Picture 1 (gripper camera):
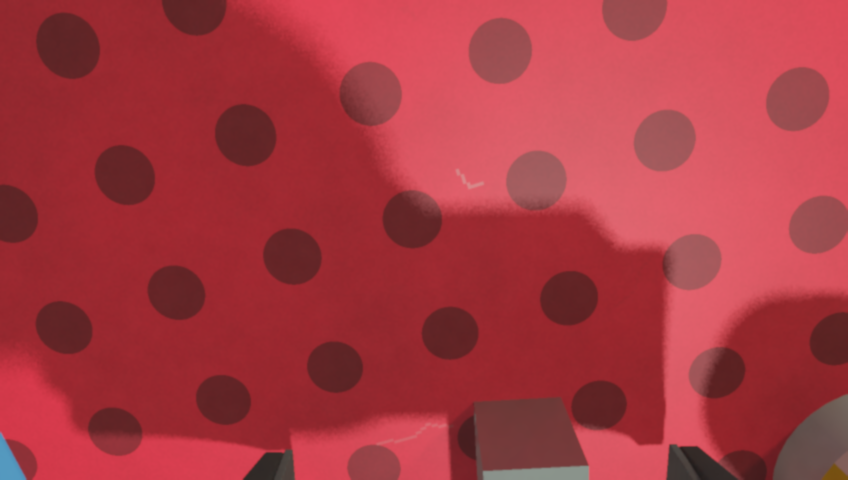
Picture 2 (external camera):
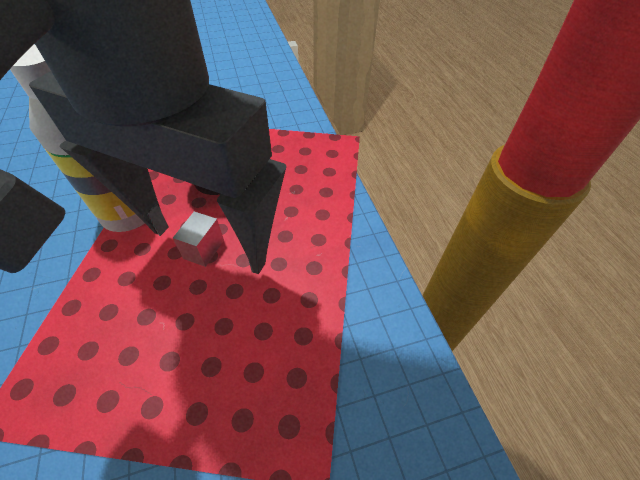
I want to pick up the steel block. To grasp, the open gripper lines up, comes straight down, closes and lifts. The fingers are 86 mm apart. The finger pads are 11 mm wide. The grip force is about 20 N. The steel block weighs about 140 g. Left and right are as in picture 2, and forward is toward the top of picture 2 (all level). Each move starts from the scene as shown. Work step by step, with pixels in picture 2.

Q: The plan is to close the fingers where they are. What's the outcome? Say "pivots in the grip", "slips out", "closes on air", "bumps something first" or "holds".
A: Open fingertips: [165, 231] and [255, 267]
Their height above the table: 12 mm
Way in: clear.
The fingers overlap it by 16 mm from their tips.
Width at the pads: 20 mm
Once gripped, the pads press on it head-on.
Weight: about 140 g
Center of mass: [199, 239], 4 mm horizontally from the middle of where it's gripped
The pads can hold that.
Answer: holds

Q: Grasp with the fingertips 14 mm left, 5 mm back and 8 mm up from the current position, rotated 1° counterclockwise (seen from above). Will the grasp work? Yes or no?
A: Open fingertips: [142, 231] and [235, 266]
Their height above the table: 20 mm
Way in: clear.
The fingers overlap it by 8 mm from their tips.
Width at the pads: 20 mm
Once gripped, the pads press on it head-on.
Weight: about 140 g
Center of mass: [199, 239], 13 mm horizontally from the middle of where it's gripped
The pads can hold that.
Answer: Yes

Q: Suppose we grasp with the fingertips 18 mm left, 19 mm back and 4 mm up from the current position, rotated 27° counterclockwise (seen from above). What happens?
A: Open fingertips: [121, 268] and [235, 263]
Their height above the table: 16 mm
Way in: clear.
Between the pads: nothing. They close 3 mm to the side of it.
Answer: The fingers miss it, and close on air.
